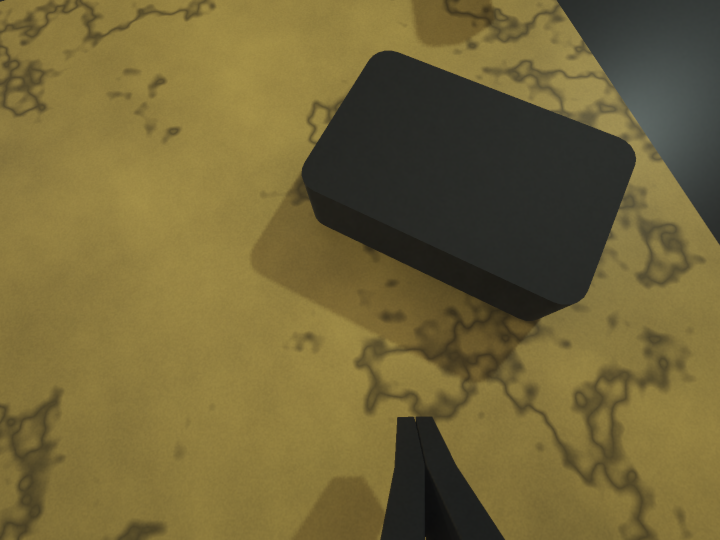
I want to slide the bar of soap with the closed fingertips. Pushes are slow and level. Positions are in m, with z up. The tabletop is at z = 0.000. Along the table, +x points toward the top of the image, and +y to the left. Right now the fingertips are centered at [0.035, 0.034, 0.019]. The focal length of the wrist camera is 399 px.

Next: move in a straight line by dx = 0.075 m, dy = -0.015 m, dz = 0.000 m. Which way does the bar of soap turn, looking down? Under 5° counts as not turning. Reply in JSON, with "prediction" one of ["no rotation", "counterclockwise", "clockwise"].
{"prediction": "no rotation"}
